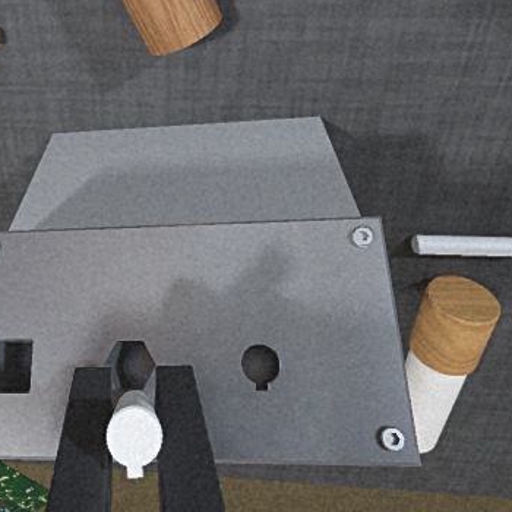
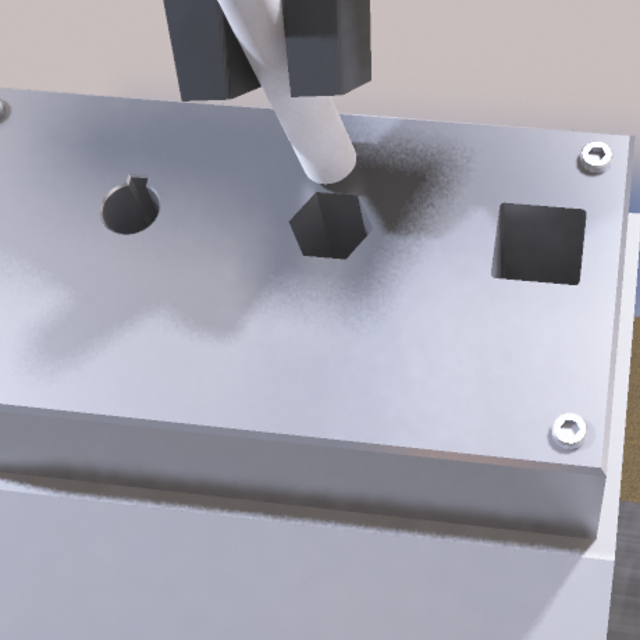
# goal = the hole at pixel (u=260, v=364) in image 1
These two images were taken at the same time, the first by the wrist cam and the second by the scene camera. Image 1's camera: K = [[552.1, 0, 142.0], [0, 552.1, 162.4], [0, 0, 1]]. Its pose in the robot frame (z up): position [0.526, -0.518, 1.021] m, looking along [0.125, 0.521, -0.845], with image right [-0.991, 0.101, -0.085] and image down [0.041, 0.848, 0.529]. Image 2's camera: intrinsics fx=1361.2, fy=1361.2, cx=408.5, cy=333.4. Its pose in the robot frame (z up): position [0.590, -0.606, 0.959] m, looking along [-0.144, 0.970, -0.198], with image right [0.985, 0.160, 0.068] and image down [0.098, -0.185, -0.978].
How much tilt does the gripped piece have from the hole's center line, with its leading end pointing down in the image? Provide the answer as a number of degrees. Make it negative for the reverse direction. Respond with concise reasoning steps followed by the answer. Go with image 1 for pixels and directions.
Leading end at x=134, y=409
50 mm back along its center line: x=134, y=436
If it were straight, that would be at x=81, y=430
The difference has a component of 5.6 px down in the image
At about 7.45 px/mm, that's 5.6 / 7.45 = 0.8 mm
Its rear end leans asin(0.8 / 50) = 1° that way, so its leading end points up in the image
So: -1
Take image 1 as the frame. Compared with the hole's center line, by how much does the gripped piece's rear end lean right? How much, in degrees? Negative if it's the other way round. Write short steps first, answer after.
Leading end at x=134, y=409
50 mm back along its center line: x=134, y=436
If it were straight, that would be at x=81, y=430
The difference has a component of 52.5 px right
At about 6.59 px/mm, that's 52.5 / 6.59 = 8.0 mm
Its rear end leans asin(8.0 / 50) = 9° that way, so its leading end points left
So: 9
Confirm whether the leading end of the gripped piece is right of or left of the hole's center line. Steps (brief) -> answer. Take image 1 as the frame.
Leading end at x=134, y=409, hole at x=260, y=364
Gap along the axis ≈ 1.9 mm
Pushed straight in, it lands at x=135, y=408
Its miss has a component of 126.6 px left
Scale that way ≈ 4.25 px/mm
Offset = 126.6 / 4.25 = 29.8 mm
So: left
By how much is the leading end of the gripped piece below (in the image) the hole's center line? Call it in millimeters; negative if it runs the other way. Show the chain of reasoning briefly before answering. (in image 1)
Leading end at x=134, y=409, hole at x=260, y=364
Gap along the axis ≈ 1.9 mm
Pushed straight in, it lands at x=135, y=408
Its miss has a component of 45.3 px down in the image
Scale that way ≈ 4.57 px/mm
Offset = 45.3 / 4.57 = 9.9 mm
So: 9.9
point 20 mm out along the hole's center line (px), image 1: x=265, y=362
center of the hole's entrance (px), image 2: x=130, y=208
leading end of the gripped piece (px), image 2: x=331, y=163
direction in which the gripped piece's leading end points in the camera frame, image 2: [0.23, 0.47, 0.85]
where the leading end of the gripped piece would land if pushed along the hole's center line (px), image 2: x=332, y=169
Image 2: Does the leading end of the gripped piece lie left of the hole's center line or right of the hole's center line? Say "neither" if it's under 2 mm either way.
right
